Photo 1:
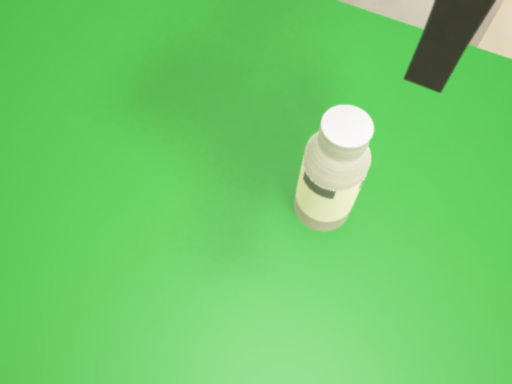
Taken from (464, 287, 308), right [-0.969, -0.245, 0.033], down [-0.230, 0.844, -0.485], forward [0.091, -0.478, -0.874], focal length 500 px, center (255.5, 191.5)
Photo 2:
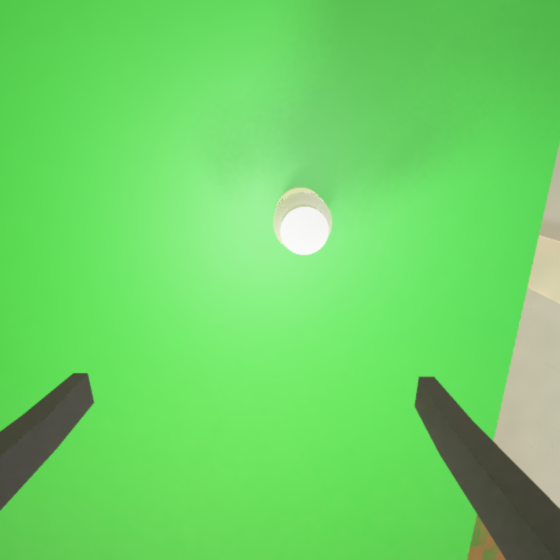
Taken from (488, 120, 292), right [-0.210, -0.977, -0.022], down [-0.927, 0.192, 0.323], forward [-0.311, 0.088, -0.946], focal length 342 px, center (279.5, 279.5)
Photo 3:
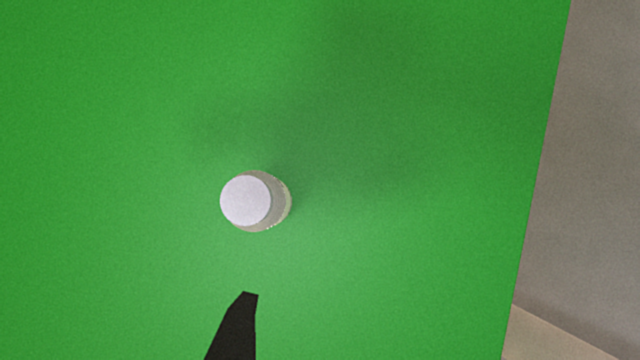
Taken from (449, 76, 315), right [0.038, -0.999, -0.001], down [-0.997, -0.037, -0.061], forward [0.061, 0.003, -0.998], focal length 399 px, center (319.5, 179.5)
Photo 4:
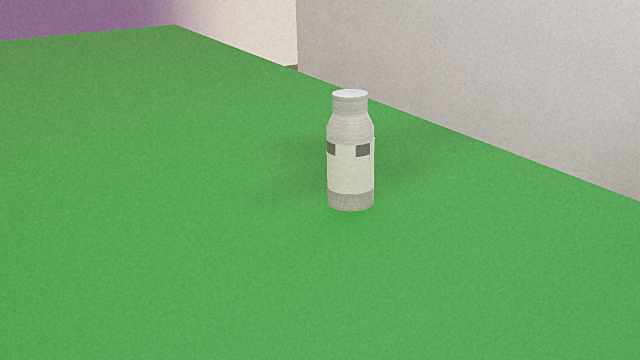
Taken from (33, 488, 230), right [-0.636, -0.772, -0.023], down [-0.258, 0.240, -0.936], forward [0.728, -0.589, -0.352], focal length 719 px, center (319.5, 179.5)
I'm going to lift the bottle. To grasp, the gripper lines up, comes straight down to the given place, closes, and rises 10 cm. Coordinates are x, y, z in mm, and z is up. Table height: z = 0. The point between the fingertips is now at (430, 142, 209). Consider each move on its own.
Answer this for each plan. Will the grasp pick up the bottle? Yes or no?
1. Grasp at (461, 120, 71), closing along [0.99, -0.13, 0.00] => Yes
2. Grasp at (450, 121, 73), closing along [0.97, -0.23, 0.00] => Yes
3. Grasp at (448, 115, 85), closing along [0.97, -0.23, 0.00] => Yes
